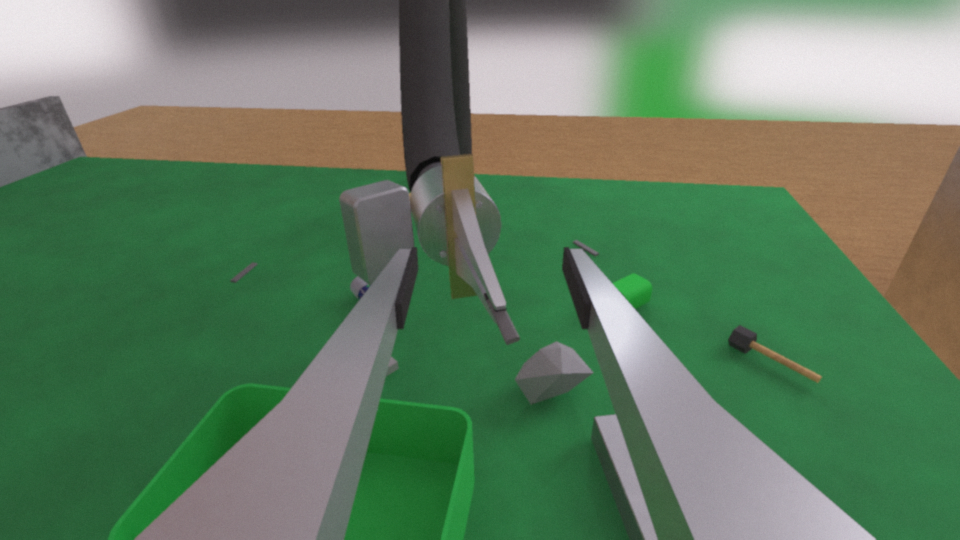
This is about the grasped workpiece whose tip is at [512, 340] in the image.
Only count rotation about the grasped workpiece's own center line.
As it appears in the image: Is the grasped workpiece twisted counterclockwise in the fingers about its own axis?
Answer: yes
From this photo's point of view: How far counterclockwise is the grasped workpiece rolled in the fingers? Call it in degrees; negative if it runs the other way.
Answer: 13
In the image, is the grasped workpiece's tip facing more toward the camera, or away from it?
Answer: toward
